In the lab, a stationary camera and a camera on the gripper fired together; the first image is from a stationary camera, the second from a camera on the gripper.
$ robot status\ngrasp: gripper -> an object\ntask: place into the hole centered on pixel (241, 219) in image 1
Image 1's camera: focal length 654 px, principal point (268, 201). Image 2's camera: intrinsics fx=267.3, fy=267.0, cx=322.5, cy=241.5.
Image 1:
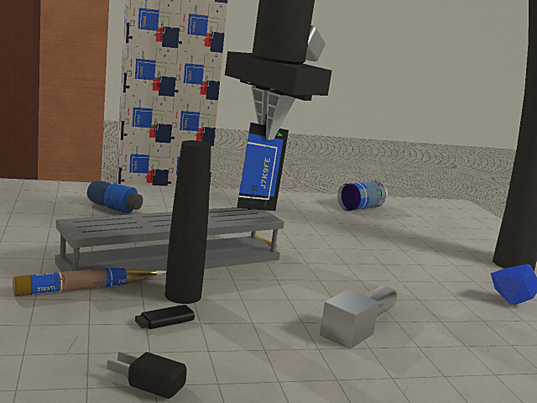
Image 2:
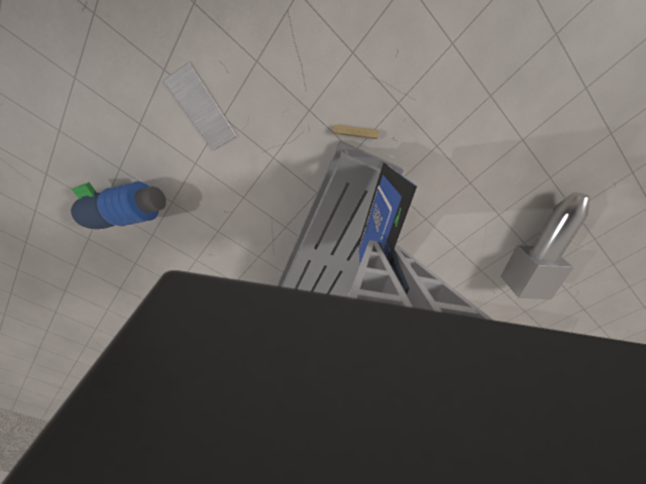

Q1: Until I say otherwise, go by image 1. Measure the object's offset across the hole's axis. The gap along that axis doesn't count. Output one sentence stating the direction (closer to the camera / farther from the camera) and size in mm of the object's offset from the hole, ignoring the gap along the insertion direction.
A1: The object is 18.6 mm farther from the camera.
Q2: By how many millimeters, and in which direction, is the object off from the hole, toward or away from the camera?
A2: 18.6 mm away from the camera
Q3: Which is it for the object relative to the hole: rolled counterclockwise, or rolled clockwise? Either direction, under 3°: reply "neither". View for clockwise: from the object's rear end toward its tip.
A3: counterclockwise
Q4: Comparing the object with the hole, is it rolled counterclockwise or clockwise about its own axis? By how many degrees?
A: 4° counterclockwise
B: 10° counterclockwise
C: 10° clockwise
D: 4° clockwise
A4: B
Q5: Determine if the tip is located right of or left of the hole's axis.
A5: right
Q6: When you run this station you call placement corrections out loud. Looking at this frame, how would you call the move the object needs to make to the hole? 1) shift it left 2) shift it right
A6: 1
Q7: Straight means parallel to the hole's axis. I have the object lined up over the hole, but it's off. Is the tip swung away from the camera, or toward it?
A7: Toward the camera.
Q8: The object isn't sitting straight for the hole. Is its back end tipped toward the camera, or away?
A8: Away
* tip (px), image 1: (256, 209)
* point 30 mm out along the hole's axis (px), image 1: (244, 190)
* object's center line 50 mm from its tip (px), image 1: (264, 161)
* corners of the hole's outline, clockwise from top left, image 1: (216, 220), (264, 217), (265, 217), (217, 221)
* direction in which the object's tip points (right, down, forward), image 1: [-0.16, 0.98, 0.07]
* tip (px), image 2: (370, 205)
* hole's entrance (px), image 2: (364, 231)
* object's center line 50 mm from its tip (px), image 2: (377, 230)
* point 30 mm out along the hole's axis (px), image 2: (370, 256)
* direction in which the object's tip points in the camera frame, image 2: [0.10, -0.36, 0.93]
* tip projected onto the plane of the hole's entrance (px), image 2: (369, 201)
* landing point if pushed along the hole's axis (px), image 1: (256, 215)
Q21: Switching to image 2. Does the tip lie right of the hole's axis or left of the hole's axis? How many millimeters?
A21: right, 8.3 mm
